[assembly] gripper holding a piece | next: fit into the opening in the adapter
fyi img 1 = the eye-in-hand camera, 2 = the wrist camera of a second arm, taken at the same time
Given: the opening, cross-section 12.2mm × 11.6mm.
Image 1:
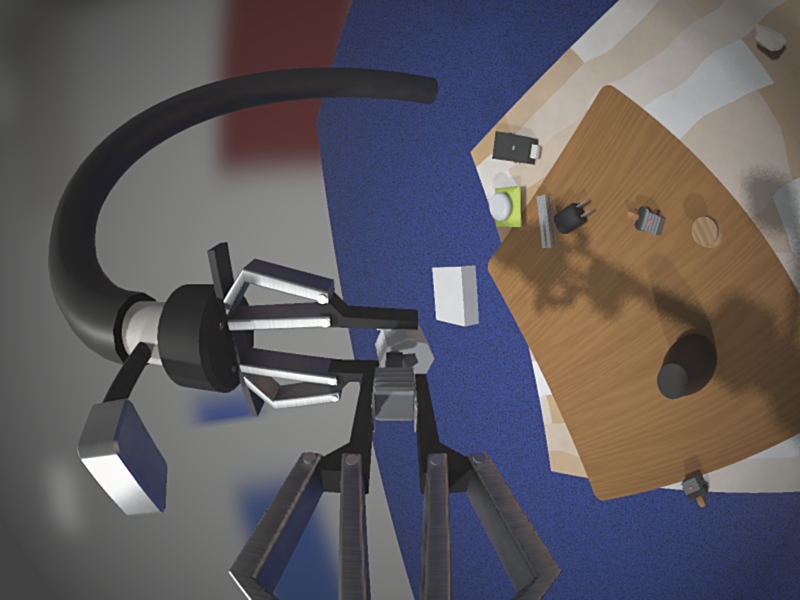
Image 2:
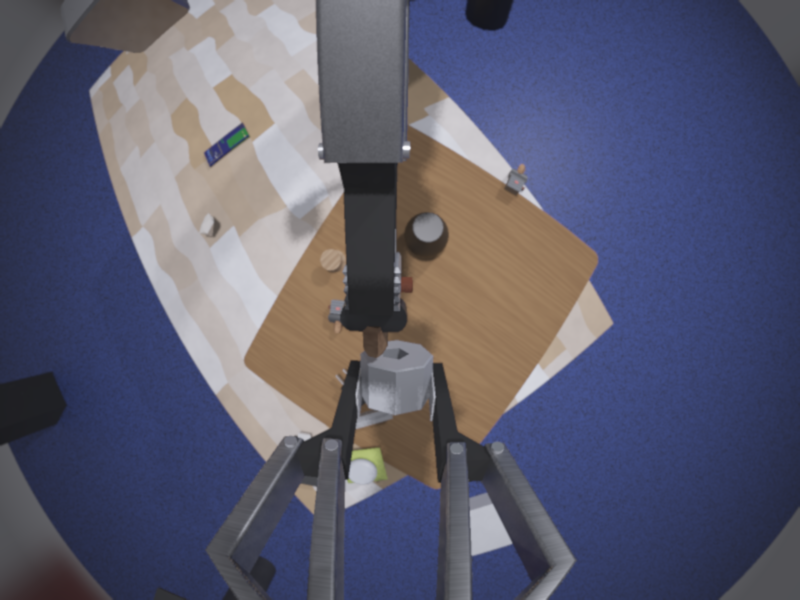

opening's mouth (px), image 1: [408, 361]
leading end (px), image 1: [394, 354]
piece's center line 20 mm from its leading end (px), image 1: [394, 377]
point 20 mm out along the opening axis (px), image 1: [416, 383]
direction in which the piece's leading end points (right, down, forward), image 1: [-0.01, -0.43, 0.90]
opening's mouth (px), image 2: [395, 353]
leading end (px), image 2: [375, 353]
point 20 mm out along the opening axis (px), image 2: [396, 310]
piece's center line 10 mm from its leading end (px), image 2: [374, 333]
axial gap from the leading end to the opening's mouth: 3.5 mm
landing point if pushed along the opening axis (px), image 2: [375, 361]
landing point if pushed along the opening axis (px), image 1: [393, 350]

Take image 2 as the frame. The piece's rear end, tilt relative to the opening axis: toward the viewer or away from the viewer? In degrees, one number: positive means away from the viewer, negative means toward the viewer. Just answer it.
-10

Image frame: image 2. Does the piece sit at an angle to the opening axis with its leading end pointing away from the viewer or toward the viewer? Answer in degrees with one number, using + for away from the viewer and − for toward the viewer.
+10

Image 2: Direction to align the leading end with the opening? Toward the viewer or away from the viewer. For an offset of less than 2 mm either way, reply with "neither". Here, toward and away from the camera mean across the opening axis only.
away

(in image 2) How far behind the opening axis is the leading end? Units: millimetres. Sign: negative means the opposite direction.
-8.4

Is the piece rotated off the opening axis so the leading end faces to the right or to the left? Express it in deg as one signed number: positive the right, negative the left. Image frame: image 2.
+1

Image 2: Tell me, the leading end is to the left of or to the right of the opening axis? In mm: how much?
8.6 mm left

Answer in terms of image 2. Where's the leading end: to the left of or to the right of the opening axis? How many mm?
8.6 mm left

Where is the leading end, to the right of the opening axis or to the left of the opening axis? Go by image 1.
left

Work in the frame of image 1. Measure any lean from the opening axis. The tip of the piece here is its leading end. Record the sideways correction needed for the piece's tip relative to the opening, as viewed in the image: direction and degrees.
Left, 10°
